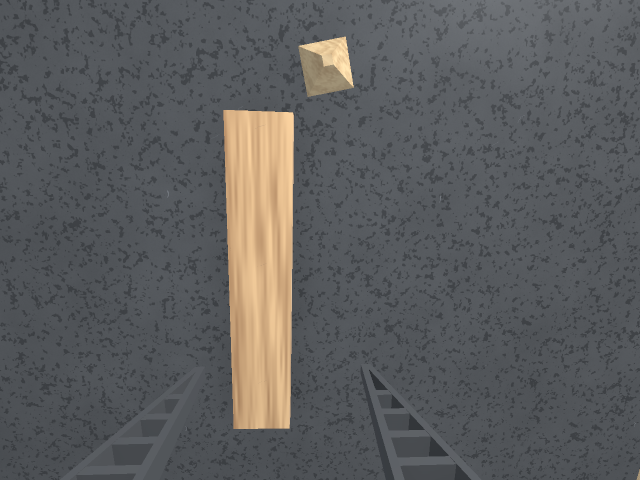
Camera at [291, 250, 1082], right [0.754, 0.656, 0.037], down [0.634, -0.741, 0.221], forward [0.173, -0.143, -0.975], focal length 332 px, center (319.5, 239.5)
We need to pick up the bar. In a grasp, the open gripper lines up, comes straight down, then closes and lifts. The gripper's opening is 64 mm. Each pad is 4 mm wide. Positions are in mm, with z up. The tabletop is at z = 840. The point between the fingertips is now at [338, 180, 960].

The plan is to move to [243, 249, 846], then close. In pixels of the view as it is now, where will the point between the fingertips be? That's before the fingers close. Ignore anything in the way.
[251, 116]

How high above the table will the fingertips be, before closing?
6 mm

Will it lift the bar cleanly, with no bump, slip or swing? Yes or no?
Yes

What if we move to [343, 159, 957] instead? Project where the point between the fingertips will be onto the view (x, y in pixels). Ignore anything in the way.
[262, 405]

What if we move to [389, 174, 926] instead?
[354, 392]

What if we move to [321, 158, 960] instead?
[216, 384]

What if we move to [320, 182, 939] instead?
[260, 319]

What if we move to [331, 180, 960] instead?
[270, 360]

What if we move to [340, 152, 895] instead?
[264, 340]

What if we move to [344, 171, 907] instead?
[288, 331]

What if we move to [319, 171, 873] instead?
[261, 284]
